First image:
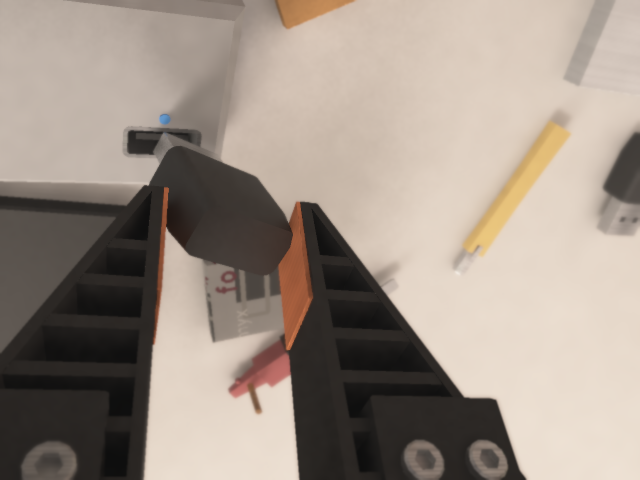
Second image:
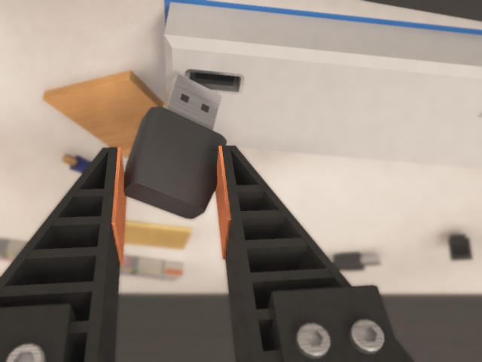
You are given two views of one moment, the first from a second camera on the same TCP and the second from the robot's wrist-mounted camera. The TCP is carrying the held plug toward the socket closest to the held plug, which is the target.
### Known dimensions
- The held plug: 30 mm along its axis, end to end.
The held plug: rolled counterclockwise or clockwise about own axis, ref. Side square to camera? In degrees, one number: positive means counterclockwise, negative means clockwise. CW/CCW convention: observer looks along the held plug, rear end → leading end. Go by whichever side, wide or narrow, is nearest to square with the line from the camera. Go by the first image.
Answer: +33

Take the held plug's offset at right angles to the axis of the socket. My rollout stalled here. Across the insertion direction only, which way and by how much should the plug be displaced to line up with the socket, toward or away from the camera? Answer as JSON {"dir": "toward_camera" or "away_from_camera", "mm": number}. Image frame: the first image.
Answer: {"dir": "toward_camera", "mm": 1.1}

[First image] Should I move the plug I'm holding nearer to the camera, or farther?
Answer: I should move it nearer.

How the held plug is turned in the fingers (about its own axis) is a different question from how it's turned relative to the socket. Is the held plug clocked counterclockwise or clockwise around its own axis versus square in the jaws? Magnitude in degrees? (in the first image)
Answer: 23° clockwise

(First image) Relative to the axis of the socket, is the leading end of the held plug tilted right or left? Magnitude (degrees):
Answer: 10° left

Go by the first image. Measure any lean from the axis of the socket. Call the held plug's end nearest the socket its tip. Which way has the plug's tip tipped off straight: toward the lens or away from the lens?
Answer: Away from the lens, by 6°.

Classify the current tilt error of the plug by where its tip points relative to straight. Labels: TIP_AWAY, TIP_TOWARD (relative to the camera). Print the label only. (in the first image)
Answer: TIP_AWAY

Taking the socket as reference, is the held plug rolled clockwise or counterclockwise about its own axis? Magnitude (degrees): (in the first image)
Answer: 25° clockwise

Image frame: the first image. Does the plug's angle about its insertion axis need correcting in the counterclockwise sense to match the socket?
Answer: Yes.
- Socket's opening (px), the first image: [162, 143]
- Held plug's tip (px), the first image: [186, 153]
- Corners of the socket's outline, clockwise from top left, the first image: [127, 129], [197, 133], [194, 156], [126, 153]
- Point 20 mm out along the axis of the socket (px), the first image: [174, 210]
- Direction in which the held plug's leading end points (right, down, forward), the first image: [-0.43, -0.55, 0.71]
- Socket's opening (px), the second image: [214, 81]
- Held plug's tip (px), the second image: [196, 88]
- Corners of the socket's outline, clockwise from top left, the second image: [188, 71], [241, 76], [239, 92], [188, 87]
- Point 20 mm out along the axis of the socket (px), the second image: [208, 146]
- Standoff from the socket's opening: 2.8 mm
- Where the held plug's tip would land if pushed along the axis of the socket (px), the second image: [197, 80]
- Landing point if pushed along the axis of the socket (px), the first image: [184, 144]

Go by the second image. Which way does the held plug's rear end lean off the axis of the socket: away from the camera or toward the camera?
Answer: Away
